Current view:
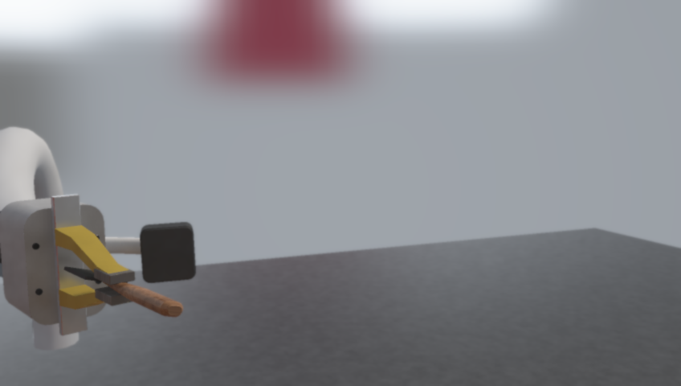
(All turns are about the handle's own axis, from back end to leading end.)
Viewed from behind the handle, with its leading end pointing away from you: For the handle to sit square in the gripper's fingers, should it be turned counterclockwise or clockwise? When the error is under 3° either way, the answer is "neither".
Clockwise
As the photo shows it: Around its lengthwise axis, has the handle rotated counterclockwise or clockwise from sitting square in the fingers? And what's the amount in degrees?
18° clockwise
